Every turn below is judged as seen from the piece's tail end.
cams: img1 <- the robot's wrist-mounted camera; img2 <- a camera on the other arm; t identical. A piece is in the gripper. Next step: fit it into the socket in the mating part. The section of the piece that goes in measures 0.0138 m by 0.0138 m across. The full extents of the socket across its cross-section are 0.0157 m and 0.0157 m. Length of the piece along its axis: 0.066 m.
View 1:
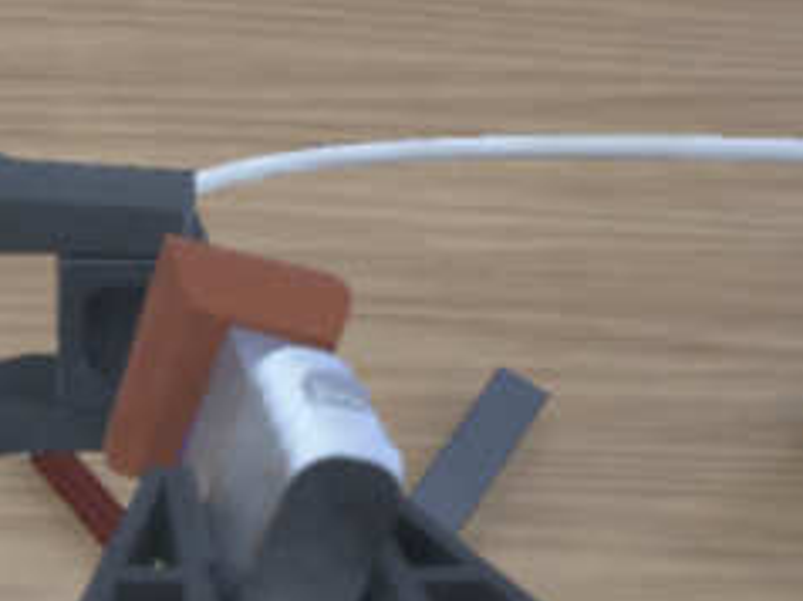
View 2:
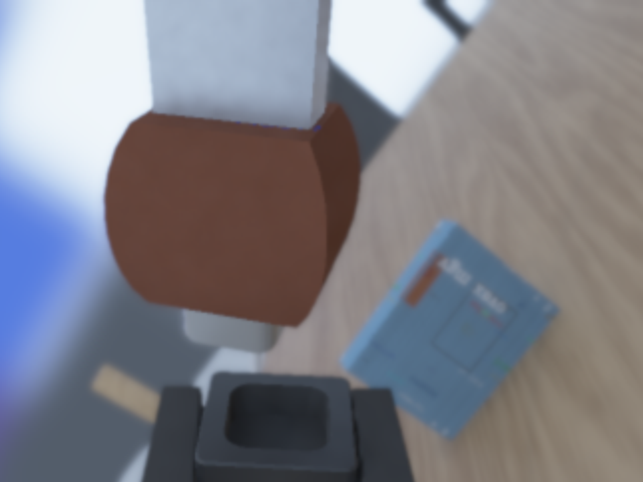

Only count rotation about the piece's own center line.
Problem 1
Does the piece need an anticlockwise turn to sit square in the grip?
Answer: yes
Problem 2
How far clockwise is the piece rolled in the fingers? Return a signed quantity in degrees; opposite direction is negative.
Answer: 14
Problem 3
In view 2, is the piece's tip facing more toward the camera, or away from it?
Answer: away
